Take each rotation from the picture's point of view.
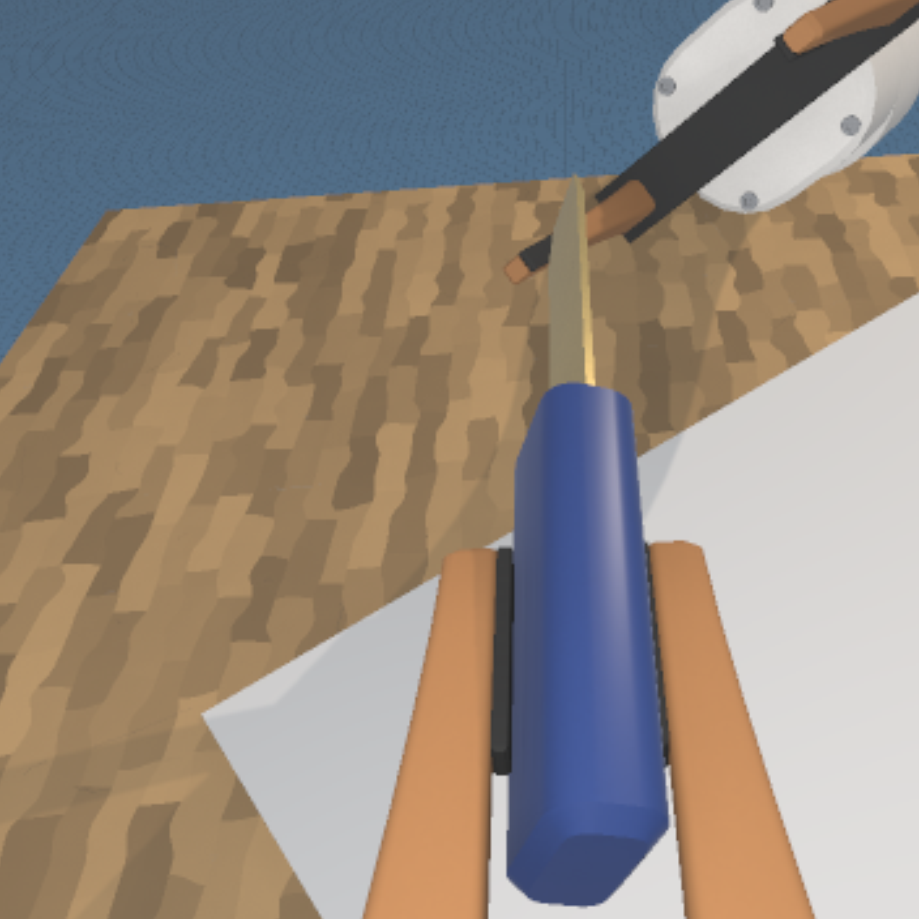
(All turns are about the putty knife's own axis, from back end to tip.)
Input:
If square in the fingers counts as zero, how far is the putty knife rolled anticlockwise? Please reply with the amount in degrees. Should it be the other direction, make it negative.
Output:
-19
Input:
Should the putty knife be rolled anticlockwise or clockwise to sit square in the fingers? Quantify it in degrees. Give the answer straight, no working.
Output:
19° anticlockwise
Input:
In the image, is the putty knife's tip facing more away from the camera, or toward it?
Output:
away
